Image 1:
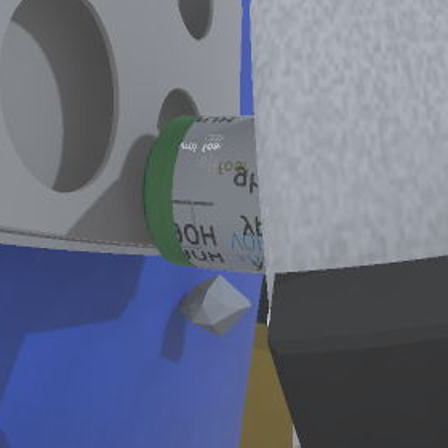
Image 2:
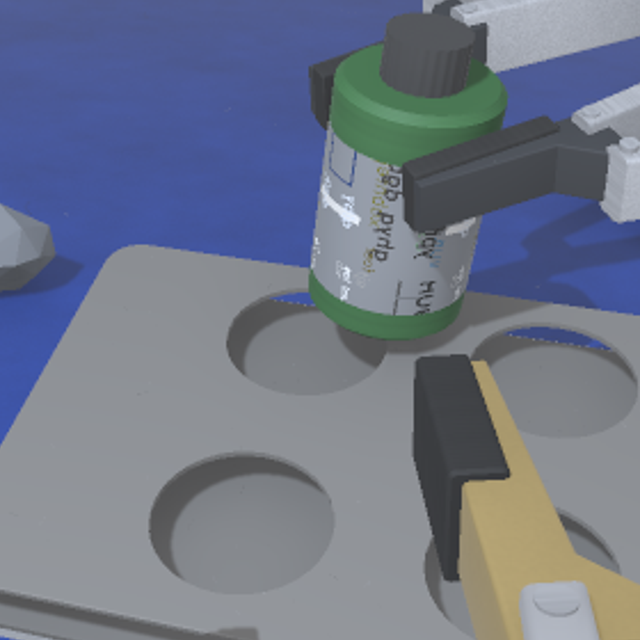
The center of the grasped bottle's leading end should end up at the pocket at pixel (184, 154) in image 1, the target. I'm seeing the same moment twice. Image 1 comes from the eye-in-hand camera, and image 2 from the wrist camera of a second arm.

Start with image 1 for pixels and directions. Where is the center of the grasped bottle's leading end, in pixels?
(179, 190)

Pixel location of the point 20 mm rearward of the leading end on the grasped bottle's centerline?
(243, 193)

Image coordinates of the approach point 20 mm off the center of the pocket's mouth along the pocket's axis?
(242, 151)

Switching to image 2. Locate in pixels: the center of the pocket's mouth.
(306, 339)

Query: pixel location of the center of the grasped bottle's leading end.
(383, 297)

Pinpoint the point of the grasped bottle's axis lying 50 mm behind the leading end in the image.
(412, 135)

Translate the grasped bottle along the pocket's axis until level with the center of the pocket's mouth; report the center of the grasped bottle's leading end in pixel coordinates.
(383, 314)

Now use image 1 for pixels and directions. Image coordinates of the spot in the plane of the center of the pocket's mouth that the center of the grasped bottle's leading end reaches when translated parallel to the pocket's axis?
(159, 191)

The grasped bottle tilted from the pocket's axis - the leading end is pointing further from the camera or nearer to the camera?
further

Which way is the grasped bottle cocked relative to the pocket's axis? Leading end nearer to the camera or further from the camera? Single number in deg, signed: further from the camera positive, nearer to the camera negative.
+6.0

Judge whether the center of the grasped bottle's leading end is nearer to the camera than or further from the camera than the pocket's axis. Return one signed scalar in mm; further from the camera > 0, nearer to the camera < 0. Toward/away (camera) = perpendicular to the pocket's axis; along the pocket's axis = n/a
-20.7

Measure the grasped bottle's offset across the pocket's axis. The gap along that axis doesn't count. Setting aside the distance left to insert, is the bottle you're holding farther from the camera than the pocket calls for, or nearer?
Nearer

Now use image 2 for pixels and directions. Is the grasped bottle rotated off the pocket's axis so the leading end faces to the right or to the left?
left
